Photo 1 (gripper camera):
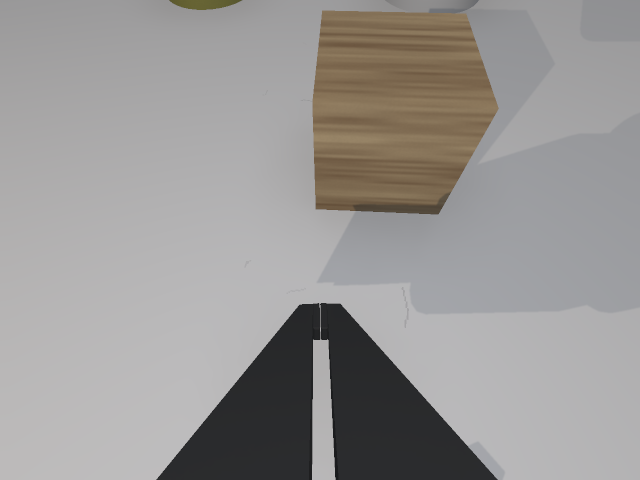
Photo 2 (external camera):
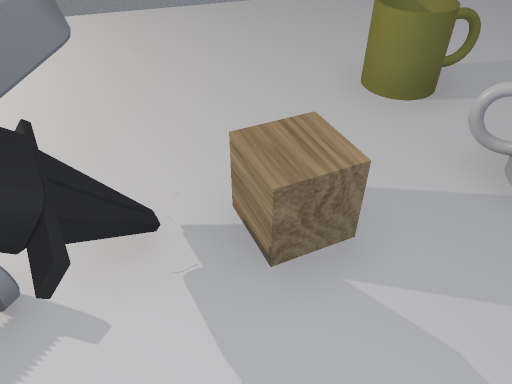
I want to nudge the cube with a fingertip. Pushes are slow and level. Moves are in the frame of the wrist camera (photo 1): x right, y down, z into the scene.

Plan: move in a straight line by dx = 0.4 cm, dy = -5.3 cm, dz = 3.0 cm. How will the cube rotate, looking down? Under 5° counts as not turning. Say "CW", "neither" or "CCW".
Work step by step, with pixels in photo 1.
The push goes from (320, 308) to (328, 178).
In photo 1, it goes mostly up.
The center of mass is at (384, 119). Projected to the push's height, it's at (378, 149).
The push's line passes left of the center of mass.
Pushing up, left of the center of mass, turns it clockwise.
Answer: CW

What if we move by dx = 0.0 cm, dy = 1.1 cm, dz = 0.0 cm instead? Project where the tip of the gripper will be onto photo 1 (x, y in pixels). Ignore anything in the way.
(320, 339)
